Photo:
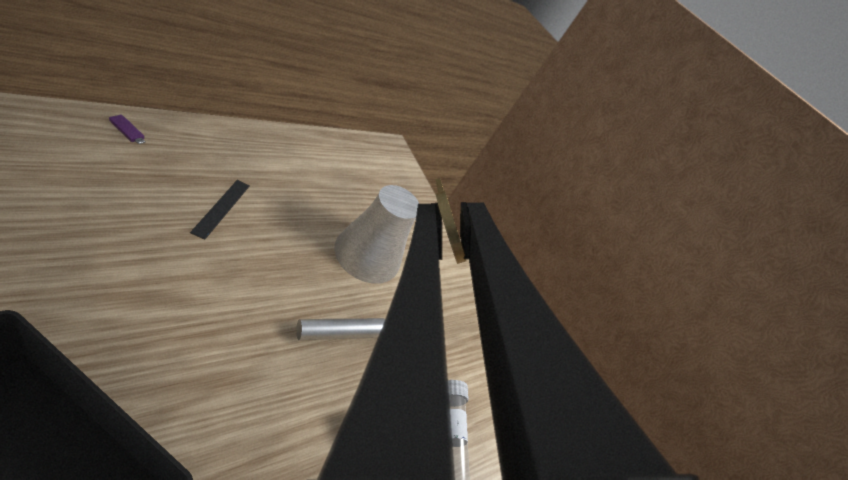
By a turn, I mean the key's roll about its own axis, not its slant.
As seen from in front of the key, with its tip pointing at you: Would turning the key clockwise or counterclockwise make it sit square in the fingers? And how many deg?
17° counterclockwise
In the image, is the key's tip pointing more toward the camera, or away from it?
Away
